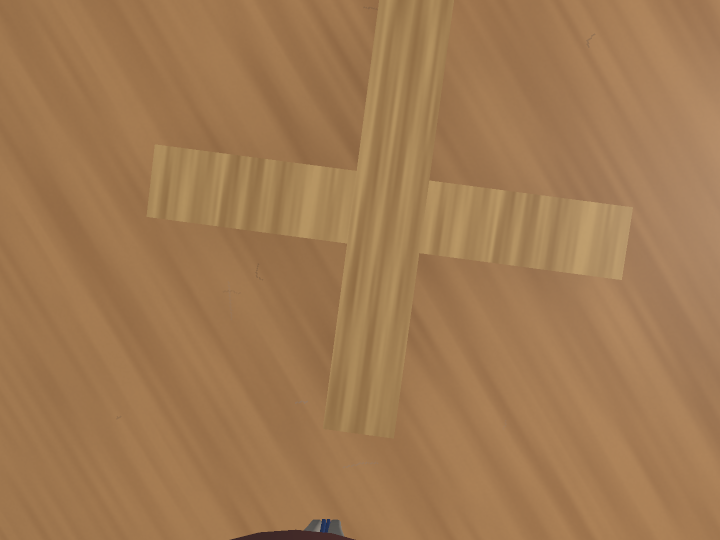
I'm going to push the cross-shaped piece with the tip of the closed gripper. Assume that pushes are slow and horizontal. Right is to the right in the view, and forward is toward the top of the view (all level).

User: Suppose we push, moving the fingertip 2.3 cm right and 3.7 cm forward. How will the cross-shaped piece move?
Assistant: It slides, and turns counterclockwise by about 10° (seen from above).
